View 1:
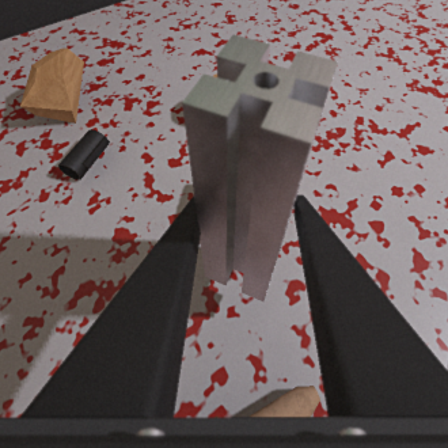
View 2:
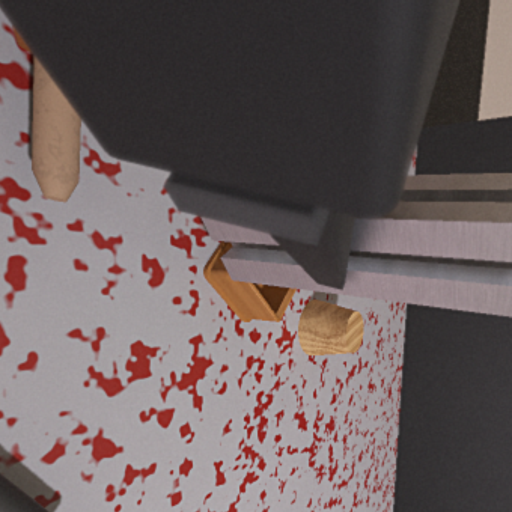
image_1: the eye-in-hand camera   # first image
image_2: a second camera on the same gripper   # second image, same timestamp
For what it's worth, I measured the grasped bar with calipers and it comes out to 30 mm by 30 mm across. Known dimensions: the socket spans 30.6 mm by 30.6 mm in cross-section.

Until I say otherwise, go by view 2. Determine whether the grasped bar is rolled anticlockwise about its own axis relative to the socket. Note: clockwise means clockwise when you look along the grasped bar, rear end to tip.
no

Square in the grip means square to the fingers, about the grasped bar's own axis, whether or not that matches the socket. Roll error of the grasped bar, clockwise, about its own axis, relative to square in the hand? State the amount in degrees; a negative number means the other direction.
21

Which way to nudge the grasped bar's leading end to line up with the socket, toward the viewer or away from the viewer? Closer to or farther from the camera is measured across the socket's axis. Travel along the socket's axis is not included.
away

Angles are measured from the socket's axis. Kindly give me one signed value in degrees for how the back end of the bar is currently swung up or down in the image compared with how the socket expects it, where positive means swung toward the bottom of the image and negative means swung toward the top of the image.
+3°

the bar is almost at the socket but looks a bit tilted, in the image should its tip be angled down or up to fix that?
its tip should be angled down.
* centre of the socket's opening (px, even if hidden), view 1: (238, 196)
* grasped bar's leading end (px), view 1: (245, 259)
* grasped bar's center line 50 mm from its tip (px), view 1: (250, 211)
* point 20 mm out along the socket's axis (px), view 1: (236, 178)
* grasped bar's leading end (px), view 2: (238, 230)
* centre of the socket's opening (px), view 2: (277, 273)
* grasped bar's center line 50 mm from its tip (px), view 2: (341, 235)
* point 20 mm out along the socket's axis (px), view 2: (310, 274)
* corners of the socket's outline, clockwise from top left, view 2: (276, 229), (300, 272), (278, 314), (249, 274)
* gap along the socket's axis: 5 mm
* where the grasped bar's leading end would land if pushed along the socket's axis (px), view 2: (230, 230)
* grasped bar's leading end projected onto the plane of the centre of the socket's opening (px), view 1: (245, 262)
